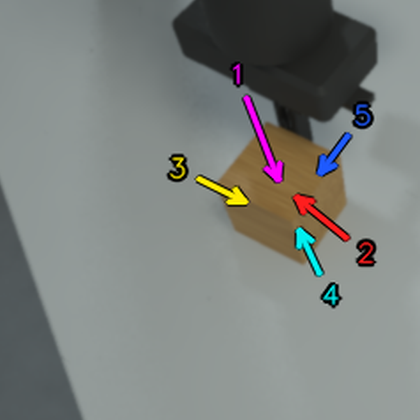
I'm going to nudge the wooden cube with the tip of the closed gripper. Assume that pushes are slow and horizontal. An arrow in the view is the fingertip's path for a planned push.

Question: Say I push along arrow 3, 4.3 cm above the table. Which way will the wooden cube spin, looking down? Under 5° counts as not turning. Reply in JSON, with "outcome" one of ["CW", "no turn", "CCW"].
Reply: {"outcome": "CCW"}
